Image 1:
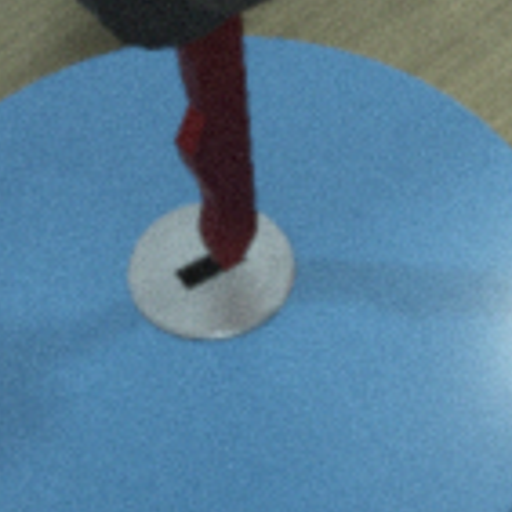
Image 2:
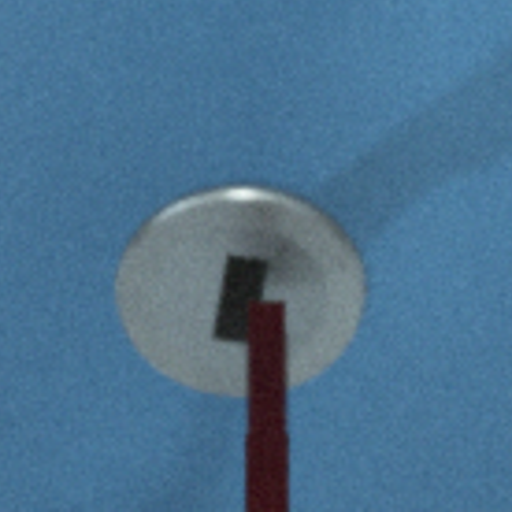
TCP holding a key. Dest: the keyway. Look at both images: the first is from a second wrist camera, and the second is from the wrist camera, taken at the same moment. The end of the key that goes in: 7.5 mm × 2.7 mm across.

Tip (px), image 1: [226, 260]
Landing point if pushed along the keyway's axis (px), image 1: [228, 272]
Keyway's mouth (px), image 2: [240, 299]
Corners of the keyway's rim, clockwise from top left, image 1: [173, 272], [233, 240], [247, 260], [187, 291]
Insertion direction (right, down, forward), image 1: [0.06, 0.41, 0.91]
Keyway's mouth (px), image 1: [210, 266]

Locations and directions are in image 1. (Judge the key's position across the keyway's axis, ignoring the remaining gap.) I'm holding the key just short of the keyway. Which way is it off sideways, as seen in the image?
Right.

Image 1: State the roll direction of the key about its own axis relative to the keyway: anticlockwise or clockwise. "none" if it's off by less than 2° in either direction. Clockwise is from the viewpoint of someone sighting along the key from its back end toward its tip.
Anticlockwise

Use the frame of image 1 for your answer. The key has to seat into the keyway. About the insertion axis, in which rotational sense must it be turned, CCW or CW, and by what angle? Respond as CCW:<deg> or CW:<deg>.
CW:9
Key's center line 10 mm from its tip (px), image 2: [267, 427]
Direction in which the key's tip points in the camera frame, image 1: [0.06, 0.41, 0.91]
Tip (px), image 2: [267, 312]
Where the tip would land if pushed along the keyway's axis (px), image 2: [267, 289]

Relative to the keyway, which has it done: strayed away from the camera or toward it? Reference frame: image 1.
toward
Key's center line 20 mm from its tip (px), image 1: [212, 132]
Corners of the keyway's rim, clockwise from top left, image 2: [227, 254], [269, 259], [253, 344], [211, 338]
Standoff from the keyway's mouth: 2 mm
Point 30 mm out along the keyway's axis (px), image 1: [184, 65]

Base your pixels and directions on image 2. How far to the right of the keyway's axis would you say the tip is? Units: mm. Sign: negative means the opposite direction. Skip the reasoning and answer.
2

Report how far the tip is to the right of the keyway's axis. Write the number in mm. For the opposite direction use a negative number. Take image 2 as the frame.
2
